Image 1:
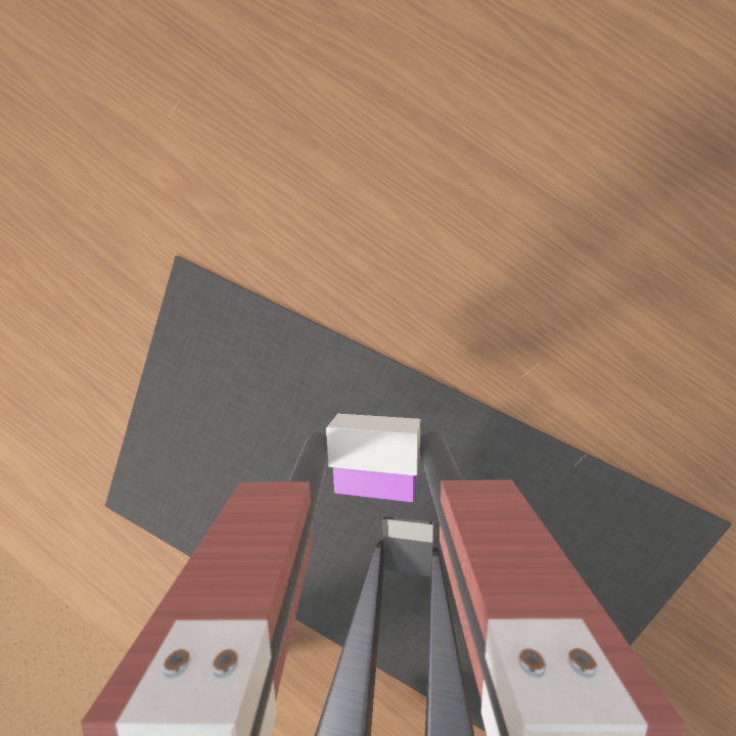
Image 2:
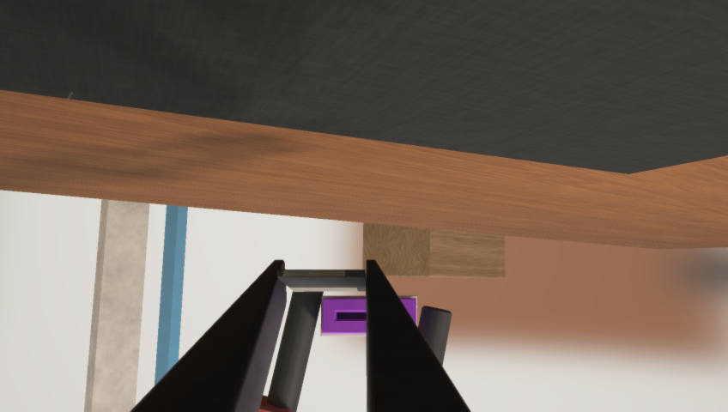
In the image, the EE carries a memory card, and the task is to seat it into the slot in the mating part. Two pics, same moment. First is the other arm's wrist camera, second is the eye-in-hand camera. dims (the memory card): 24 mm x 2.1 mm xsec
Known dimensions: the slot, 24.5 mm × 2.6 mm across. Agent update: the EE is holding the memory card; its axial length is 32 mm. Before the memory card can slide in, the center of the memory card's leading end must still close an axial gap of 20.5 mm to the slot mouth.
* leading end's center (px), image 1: (407, 520)
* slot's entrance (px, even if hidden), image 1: (375, 489)
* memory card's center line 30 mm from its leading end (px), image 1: (408, 568)
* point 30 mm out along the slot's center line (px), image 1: (376, 546)
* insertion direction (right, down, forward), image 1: [-0.02, -0.97, -0.25]
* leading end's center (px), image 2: (330, 288)
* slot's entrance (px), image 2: (369, 315)
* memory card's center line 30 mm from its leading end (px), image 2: (321, 274)
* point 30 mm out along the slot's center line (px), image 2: (370, 314)
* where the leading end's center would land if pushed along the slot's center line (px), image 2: (333, 291)
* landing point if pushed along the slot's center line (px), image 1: (407, 482)
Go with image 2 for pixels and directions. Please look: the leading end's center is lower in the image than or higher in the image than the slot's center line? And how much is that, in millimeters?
higher, 9 mm
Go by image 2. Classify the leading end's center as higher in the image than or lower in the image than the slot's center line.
higher
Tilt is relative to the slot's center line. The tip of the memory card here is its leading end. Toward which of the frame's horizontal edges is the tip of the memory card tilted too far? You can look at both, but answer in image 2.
Toward the bottom edge
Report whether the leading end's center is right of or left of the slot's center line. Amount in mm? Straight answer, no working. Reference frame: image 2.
left, 13 mm
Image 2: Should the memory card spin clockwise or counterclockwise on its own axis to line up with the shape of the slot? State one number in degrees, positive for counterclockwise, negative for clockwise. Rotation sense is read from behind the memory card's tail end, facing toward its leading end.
0.0
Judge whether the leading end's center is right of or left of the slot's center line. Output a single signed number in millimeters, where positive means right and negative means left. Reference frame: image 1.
14
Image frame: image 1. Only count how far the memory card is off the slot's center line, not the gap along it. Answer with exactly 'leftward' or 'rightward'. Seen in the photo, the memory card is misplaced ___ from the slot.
rightward
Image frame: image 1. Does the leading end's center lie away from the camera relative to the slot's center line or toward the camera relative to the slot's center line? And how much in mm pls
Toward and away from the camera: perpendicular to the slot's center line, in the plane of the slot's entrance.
away, 6 mm
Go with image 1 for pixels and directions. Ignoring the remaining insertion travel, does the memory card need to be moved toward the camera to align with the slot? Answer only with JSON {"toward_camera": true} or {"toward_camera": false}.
{"toward_camera": true}
